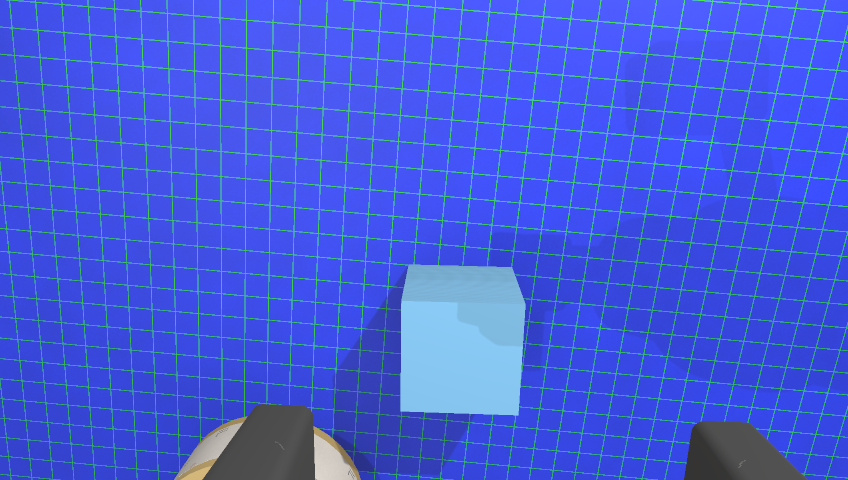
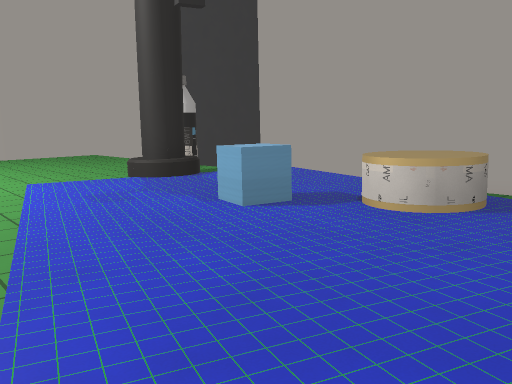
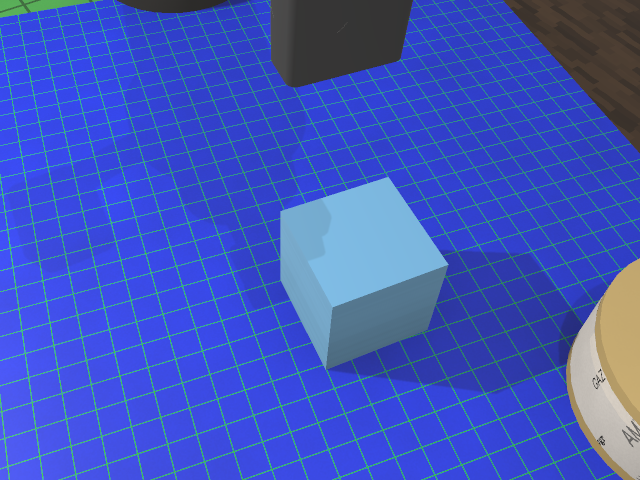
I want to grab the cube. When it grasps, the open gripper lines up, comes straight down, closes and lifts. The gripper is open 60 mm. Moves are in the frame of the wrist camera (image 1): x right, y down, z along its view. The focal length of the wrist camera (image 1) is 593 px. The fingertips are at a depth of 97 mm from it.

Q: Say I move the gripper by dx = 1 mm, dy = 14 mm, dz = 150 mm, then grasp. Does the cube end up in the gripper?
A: Yes.
